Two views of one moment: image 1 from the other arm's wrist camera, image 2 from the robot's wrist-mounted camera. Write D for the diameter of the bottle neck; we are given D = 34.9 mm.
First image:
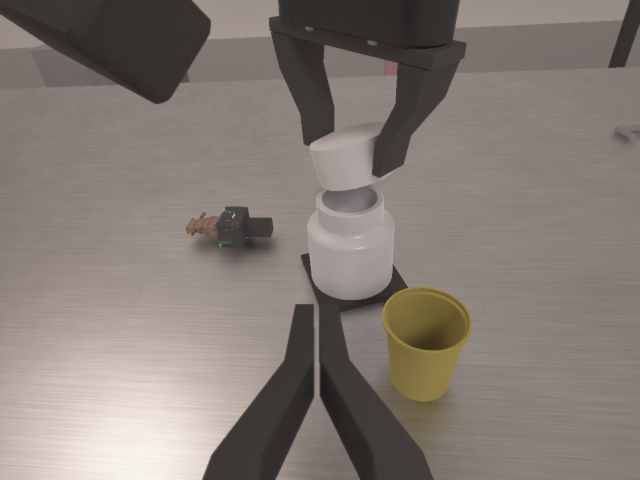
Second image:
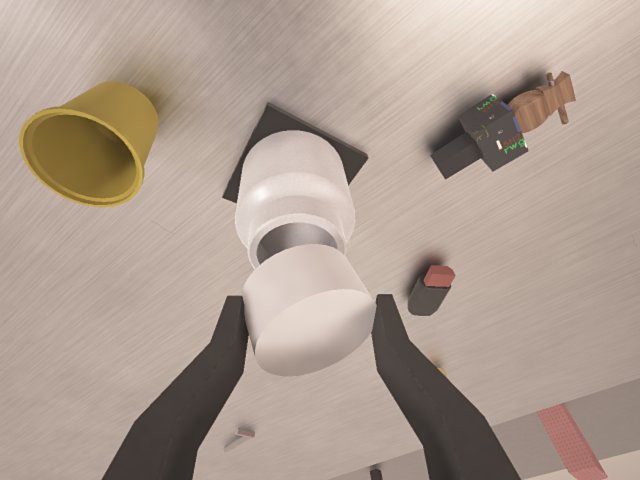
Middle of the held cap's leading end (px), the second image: (297, 288)
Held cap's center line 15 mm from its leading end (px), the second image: (313, 322)
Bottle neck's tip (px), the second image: (297, 253)
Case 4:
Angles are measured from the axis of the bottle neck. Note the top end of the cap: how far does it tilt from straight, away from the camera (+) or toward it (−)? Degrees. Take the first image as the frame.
10°
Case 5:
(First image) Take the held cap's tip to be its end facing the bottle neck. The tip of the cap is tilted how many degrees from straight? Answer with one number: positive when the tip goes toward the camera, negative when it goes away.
+10°
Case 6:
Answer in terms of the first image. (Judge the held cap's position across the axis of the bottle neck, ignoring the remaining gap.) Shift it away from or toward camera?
Toward
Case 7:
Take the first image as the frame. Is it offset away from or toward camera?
Away
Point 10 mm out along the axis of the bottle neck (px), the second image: (298, 274)
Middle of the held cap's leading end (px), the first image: (358, 174)
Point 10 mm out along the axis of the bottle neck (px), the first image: (349, 180)
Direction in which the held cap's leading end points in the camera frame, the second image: [-0.35, -0.60, 0.72]
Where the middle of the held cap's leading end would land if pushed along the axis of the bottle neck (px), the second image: (296, 266)
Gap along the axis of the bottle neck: 1.06 cm
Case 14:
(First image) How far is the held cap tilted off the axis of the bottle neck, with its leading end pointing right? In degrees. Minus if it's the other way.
13
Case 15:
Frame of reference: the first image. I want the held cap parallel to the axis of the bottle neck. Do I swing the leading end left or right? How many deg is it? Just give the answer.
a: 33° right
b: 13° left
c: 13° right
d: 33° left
b
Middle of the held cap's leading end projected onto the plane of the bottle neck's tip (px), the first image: (358, 192)
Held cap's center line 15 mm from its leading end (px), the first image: (350, 146)
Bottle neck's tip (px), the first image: (349, 197)
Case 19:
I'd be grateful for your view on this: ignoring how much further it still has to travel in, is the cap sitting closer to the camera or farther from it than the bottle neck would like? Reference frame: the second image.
farther
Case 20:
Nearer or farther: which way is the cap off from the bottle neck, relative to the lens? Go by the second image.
Farther
